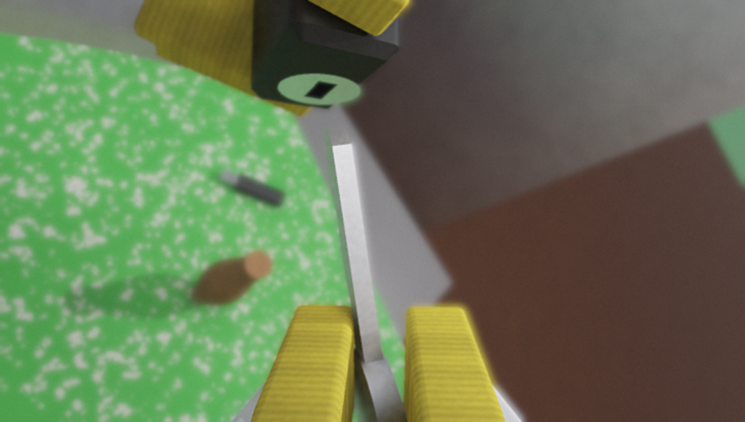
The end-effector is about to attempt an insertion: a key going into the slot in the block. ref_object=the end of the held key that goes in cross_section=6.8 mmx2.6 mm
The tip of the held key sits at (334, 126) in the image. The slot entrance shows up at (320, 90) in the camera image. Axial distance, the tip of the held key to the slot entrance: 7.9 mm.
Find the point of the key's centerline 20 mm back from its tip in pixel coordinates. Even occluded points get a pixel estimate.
(355, 269)

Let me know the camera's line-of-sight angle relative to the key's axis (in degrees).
81

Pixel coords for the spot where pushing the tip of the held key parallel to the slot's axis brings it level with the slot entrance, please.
(335, 71)

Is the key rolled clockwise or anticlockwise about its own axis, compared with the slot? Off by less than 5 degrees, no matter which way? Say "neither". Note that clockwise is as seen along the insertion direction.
anticlockwise

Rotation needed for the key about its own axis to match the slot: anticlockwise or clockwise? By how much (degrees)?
12 degrees clockwise

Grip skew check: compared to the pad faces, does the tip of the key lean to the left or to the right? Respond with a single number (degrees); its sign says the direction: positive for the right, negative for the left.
-9

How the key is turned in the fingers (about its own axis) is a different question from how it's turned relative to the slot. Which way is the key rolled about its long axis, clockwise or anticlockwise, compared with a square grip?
clockwise

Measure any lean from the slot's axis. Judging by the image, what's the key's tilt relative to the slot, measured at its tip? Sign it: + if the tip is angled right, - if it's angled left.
-9°

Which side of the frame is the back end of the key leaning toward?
Right

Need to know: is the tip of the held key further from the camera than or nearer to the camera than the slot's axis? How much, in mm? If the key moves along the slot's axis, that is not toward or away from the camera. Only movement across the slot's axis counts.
7.5 mm nearer

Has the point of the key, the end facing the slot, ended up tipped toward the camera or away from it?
Toward the camera

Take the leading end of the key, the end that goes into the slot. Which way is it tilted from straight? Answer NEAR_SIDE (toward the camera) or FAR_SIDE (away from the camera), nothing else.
NEAR_SIDE

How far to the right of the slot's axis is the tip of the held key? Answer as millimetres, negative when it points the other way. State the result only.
2.2

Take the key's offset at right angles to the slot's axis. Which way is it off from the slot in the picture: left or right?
Right
